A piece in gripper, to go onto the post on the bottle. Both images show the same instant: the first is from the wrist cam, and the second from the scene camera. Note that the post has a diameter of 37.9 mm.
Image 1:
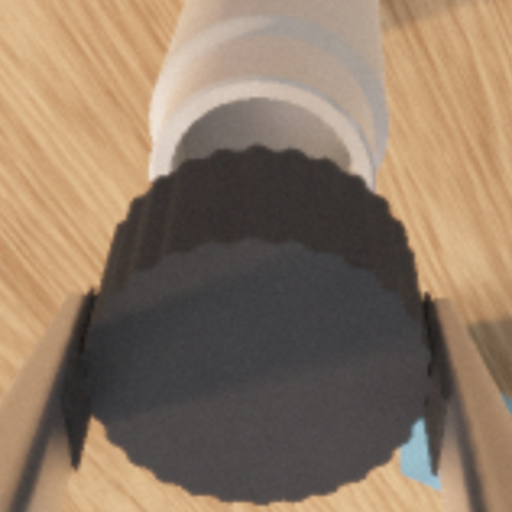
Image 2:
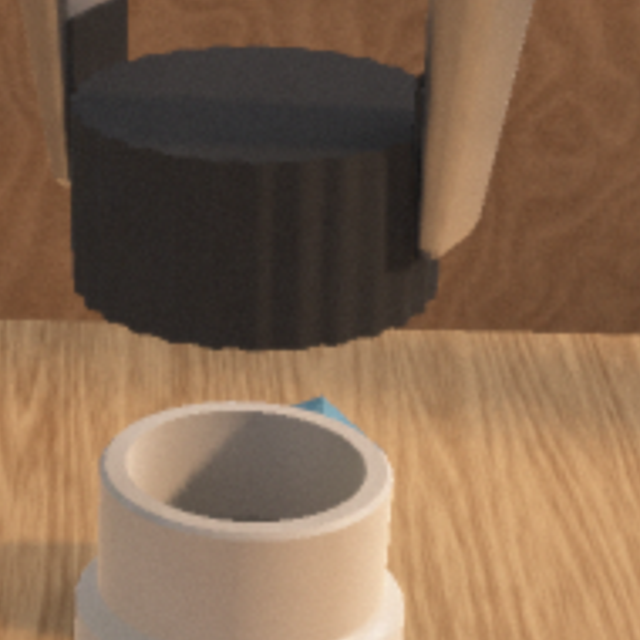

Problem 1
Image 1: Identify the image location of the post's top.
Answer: [262, 184]
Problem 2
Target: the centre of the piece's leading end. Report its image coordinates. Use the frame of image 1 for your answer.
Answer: [261, 282]
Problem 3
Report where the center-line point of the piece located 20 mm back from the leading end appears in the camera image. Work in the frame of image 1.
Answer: [257, 370]
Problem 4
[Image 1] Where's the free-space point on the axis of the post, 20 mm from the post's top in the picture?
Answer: [253, 249]
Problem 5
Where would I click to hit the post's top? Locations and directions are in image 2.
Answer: [246, 464]
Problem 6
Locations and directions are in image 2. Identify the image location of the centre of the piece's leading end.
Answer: [255, 279]
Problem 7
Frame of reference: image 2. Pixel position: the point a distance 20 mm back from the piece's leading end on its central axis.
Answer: [257, 125]
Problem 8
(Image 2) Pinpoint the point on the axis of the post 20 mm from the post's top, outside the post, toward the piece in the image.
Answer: [253, 321]
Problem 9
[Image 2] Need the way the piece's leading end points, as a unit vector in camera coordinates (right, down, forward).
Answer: [-0.01, 0.89, 0.46]
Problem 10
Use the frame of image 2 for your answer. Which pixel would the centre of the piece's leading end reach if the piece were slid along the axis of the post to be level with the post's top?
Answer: [247, 452]
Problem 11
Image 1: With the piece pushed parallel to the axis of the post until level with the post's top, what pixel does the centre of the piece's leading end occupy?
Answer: [270, 200]
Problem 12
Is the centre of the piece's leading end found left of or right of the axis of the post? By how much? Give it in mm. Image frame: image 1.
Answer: Right, 2 mm
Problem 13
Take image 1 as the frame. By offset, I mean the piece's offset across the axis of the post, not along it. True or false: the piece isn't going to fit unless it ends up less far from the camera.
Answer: True
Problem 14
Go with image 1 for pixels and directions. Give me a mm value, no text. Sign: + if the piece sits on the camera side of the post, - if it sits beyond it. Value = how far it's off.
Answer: -3
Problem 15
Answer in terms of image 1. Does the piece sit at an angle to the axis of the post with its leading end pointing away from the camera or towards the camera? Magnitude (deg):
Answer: 0°
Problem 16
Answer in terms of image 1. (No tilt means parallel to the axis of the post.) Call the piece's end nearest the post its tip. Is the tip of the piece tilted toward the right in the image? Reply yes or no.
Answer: no
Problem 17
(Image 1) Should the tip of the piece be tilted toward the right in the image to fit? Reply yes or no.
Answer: yes
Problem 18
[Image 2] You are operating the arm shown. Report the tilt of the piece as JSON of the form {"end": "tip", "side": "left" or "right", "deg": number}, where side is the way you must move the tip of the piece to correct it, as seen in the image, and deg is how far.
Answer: {"end": "tip", "side": "left", "deg": 2}
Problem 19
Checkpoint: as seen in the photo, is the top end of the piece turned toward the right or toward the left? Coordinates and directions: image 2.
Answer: left
